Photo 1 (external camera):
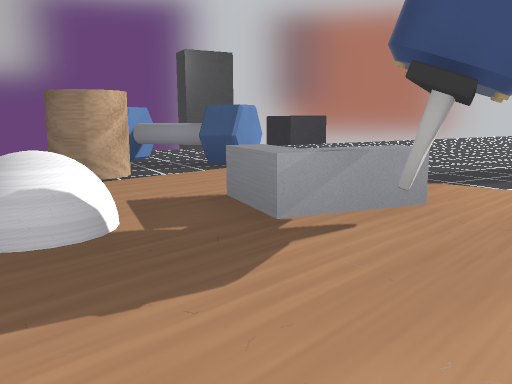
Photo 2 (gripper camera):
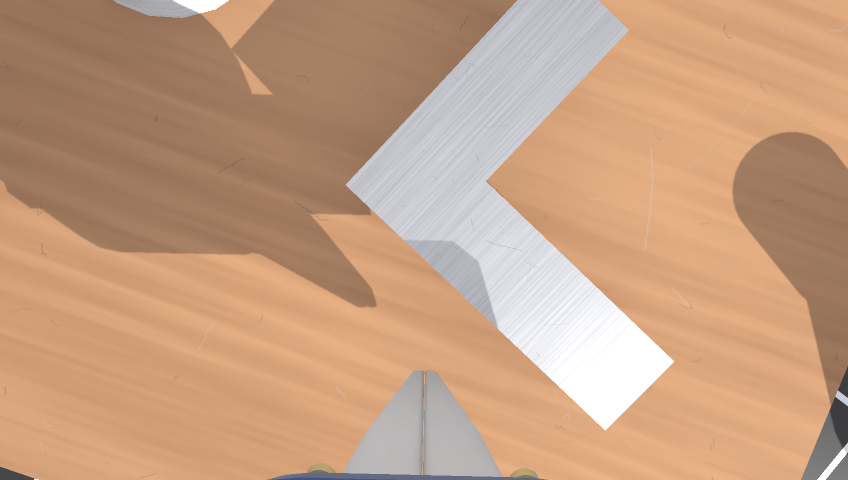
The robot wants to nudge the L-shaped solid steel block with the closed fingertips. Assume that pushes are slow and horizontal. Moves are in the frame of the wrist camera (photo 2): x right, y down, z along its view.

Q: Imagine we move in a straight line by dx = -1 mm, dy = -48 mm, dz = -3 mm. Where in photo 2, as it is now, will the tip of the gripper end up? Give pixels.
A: (420, 208)

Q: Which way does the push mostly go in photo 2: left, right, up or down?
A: up

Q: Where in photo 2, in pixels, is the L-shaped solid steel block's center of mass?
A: (503, 204)

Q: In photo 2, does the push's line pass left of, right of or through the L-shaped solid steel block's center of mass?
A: Left of it

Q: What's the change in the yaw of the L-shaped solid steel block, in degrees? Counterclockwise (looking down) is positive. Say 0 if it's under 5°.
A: -9
